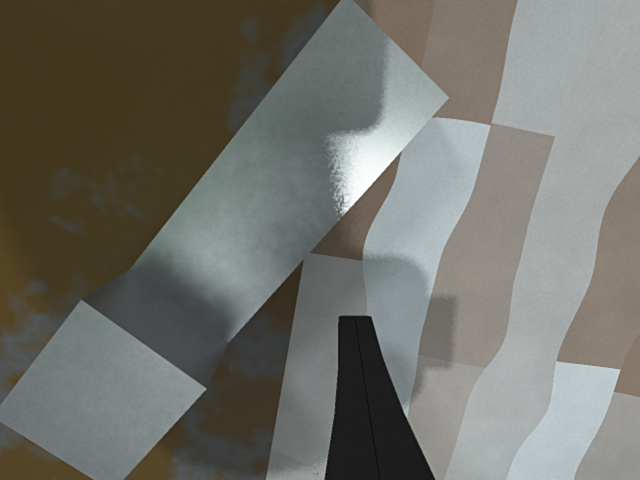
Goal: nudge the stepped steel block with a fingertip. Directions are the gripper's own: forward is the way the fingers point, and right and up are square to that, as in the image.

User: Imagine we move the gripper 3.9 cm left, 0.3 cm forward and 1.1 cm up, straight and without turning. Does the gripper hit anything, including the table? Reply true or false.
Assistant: true

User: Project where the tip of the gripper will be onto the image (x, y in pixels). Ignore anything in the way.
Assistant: (219, 291)

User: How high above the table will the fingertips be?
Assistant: 1.1 cm
